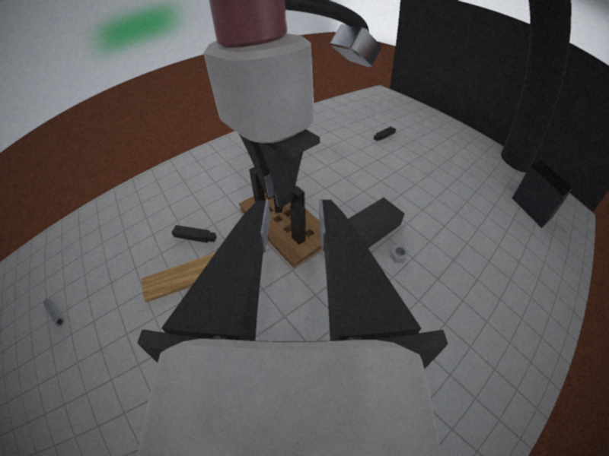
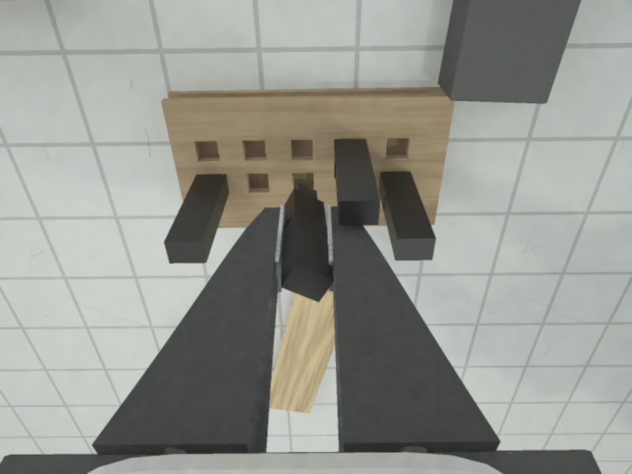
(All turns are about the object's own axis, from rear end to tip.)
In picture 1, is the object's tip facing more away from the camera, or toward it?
away
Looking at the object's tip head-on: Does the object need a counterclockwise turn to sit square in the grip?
no
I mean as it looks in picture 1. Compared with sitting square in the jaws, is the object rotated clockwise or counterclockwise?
clockwise
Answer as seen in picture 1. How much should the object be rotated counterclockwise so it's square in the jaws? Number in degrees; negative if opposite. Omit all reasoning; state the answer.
30
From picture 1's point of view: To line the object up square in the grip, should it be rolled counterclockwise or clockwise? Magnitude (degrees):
counterclockwise, 30 degrees
